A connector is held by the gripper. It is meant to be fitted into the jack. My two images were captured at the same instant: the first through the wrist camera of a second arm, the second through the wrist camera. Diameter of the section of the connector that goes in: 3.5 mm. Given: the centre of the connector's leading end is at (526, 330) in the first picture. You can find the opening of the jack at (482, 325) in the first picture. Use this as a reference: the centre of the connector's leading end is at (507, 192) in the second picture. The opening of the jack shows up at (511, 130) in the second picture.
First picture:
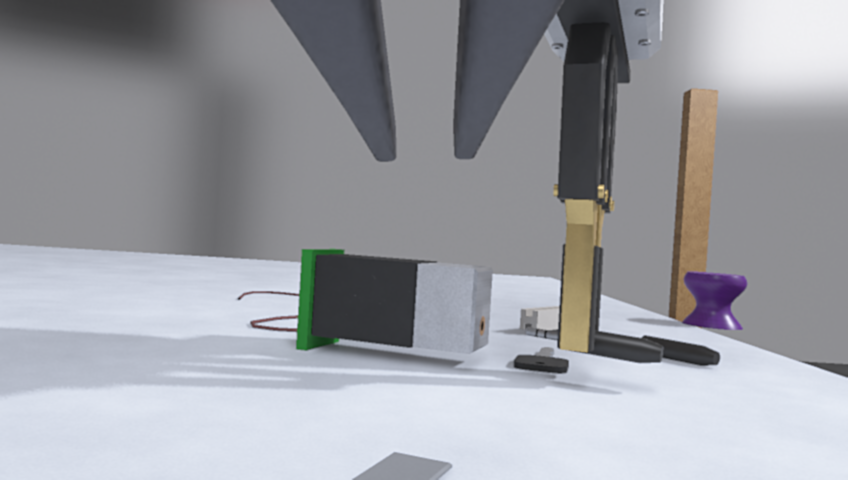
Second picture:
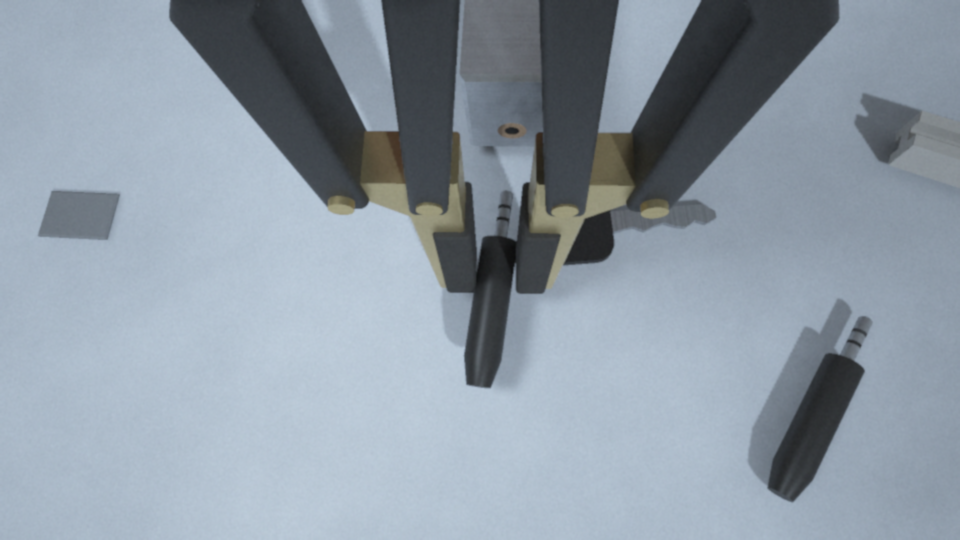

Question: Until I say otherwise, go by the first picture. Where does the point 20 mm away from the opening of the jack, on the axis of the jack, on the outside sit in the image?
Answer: (530, 331)

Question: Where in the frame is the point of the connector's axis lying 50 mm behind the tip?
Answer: (656, 353)

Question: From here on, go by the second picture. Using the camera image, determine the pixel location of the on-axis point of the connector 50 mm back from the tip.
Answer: (479, 379)

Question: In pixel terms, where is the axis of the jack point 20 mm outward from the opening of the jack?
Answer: (509, 197)

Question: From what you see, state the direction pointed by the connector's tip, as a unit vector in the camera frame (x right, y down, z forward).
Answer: [0.15, -0.96, 0.25]

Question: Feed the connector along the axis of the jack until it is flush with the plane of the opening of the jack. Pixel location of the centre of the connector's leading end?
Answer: (509, 130)

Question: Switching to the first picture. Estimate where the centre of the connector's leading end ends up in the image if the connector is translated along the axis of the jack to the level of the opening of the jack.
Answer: (481, 325)

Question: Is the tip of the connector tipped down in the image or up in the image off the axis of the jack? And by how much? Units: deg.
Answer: Up, 3 degrees

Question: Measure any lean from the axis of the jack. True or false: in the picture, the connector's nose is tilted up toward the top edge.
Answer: True

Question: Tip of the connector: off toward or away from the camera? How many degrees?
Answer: Away, 5°

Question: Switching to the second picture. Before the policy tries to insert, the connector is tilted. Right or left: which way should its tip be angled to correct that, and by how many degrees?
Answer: Left, 6 degrees

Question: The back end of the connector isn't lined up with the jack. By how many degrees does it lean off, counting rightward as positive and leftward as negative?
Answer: -6°
